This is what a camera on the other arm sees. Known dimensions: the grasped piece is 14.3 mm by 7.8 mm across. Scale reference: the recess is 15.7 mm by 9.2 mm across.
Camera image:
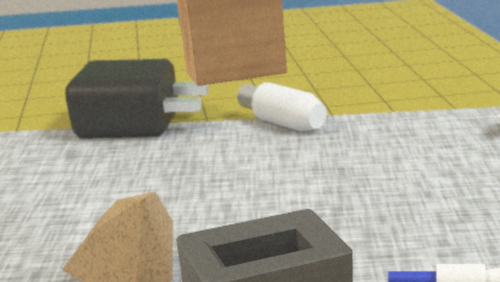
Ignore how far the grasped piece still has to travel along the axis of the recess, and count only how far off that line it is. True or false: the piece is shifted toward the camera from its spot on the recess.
False

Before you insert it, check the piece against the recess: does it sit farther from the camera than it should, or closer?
Farther

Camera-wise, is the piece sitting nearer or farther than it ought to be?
farther

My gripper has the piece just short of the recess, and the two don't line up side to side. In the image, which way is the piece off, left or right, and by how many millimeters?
Left, 1.9 mm

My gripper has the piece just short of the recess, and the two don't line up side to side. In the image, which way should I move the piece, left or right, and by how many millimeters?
Right, 1.9 mm
